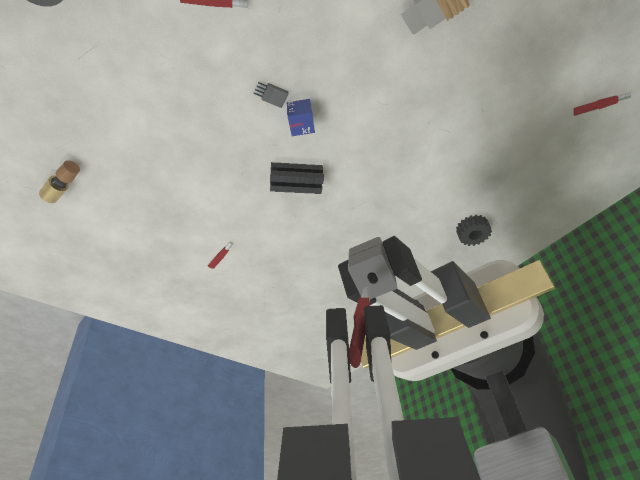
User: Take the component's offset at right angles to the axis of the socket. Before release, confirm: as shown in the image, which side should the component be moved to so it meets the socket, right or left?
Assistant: Right

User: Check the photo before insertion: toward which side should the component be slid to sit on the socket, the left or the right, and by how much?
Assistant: The right, 2.8 mm

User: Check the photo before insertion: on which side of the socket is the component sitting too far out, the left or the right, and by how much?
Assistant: The left, 2.8 mm

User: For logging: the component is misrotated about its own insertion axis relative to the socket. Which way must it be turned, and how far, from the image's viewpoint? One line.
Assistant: counterclockwise 21 degrees

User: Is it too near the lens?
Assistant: No

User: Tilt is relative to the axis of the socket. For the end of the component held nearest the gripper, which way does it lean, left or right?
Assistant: left

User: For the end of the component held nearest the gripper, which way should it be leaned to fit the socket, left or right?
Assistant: right
